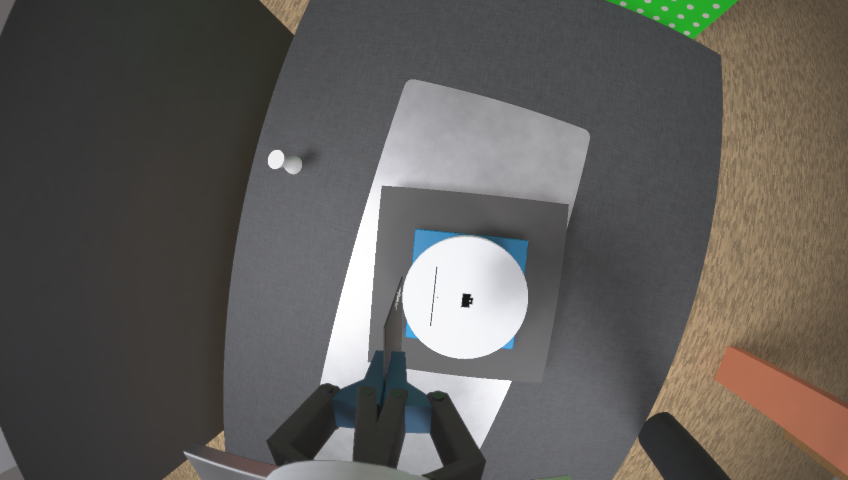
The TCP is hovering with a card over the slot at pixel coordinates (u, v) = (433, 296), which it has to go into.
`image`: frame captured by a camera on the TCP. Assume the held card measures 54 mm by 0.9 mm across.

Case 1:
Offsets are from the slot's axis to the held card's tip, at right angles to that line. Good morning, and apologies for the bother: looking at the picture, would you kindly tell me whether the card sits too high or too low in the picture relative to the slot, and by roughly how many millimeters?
Too high, by 4.4 mm
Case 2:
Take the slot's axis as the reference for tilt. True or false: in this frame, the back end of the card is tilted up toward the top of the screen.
False
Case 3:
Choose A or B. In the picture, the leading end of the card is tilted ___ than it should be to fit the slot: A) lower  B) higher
B
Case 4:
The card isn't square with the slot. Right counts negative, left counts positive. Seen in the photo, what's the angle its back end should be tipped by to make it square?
7°
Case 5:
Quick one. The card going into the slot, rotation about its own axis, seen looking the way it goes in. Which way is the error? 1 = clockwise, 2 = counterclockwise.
2
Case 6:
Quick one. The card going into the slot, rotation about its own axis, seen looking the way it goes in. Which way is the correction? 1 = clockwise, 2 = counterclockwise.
1
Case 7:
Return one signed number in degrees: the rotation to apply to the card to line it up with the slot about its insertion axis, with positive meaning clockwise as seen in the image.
3
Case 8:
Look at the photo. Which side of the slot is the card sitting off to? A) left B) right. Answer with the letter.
A
